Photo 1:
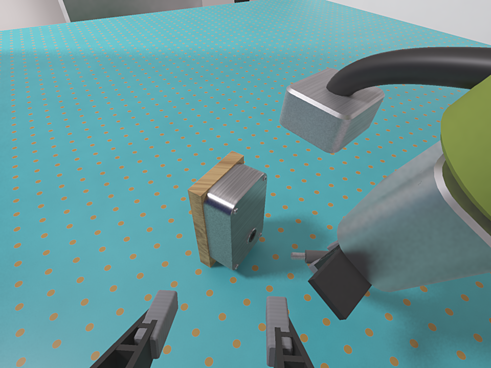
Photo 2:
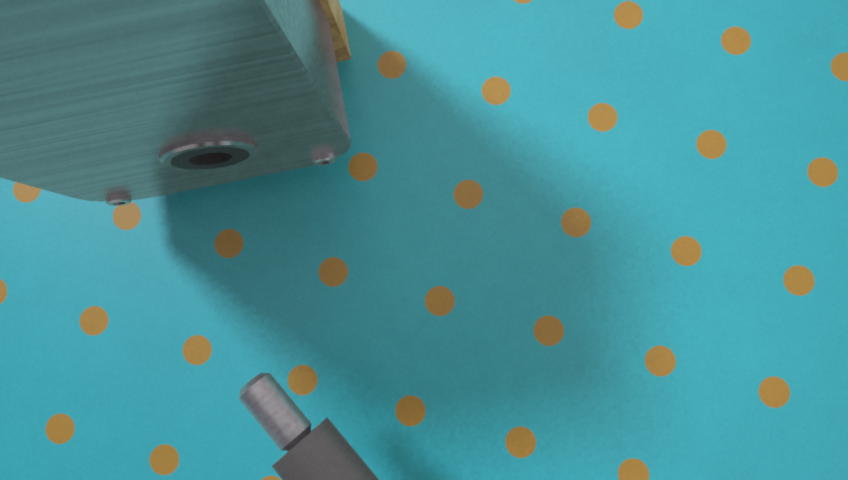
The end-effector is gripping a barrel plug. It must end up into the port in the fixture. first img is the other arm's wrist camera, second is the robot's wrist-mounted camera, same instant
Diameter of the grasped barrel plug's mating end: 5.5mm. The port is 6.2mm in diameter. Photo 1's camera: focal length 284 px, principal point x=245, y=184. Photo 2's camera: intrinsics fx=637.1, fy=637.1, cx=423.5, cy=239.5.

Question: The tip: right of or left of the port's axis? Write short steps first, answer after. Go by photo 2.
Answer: Tip at x=251, y=381, port at x=210, y=158
Gap along the axis ≈ 33.2 mm
Pushed straight in, it lands at x=215, y=158
Its miss has a component of 4.5 px right
Scale that way ≈ 7.05 px/mm
Offset = 4.5 / 7.05 = 0.6 mm
=> Right
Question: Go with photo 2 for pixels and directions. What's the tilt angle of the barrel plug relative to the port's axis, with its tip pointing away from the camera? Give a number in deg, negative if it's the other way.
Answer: +10
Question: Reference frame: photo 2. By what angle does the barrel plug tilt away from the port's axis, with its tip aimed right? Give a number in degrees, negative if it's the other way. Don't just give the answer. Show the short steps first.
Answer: Tip at x=251, y=381
10 mm back along its center line: x=295, y=435
If it were straight, that would be at x=262, y=452
The difference has a component of 35.0 px right
At about 7.33 px/mm, that's 35.0 / 7.33 = 4.8 mm
Its back end leans asin(4.8 / 10) = 29° that way, so its tip points left
=> -29
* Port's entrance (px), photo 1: x=252, y=236
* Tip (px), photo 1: x=290, y=255
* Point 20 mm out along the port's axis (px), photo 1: x=274, y=247
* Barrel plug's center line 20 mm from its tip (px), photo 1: x=317, y=257
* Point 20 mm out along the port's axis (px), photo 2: x=232, y=291
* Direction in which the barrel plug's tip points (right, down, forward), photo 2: [-0.66, -0.75, 0.10]
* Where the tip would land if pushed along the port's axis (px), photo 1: x=252, y=235
